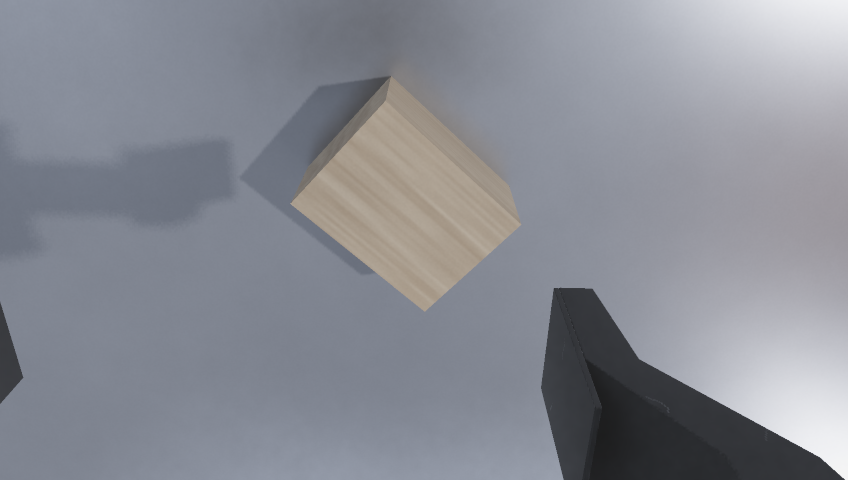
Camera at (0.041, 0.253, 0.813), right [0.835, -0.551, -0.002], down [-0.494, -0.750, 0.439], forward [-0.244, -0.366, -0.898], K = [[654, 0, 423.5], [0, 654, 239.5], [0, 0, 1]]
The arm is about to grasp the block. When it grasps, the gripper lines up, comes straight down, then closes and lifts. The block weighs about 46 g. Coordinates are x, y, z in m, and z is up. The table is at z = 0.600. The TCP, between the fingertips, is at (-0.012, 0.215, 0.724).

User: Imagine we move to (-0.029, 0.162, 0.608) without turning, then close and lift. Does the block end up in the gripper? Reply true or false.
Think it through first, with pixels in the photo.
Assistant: Open fingertips: (276, 272) and (522, 277)
Their height above the table: 0.008 m
Way in: clear.
The fingers overlap it by 0.024 m from their tips.
They meet a corner or a slope.
That's too steep for friction to hold.
Answer: false

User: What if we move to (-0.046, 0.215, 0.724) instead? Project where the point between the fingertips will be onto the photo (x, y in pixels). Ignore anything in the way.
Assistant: (127, 423)

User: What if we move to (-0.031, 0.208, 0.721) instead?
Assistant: (224, 399)

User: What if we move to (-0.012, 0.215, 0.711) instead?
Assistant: (293, 293)

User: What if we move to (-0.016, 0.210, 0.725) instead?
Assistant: (275, 367)

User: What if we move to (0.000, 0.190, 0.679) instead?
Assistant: (425, 277)
